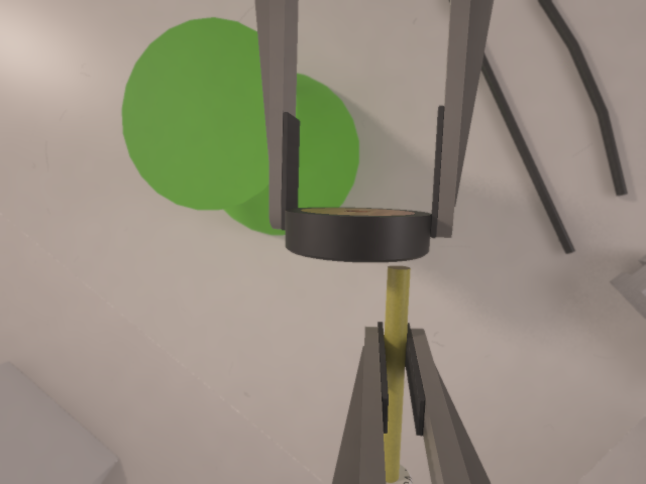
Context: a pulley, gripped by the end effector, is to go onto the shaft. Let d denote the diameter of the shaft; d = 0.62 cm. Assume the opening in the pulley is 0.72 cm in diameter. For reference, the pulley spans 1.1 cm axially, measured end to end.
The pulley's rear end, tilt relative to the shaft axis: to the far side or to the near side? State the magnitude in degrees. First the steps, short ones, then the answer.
If it were straight, the pulley would be seen about 82° from end-on
It's seen about 81° from end-on
Its rear end leans 82 - 81 = 1° to the near side, so its leading end points to the far side
=> 1 degree to the near side
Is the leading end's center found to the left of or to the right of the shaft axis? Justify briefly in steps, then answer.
Leading end at (355,249), shaft at (398,267)
Gap along the axis ≈ 4.4 mm
Pushed straight on, it lands at (355,264)
Its miss has a component of 43.7 px left
Scale that way ≈ 3.68 px/mm
Offset = 43.7 / 3.68 = 11.9 mm
=> left
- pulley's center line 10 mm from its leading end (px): (357,213)
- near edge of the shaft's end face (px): (399,269)
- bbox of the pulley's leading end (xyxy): [285, 239, 428, 263]
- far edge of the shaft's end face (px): (398,265)
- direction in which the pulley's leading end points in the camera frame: [-0.02, 0.99, 0.15]
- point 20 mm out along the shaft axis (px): (402,193)
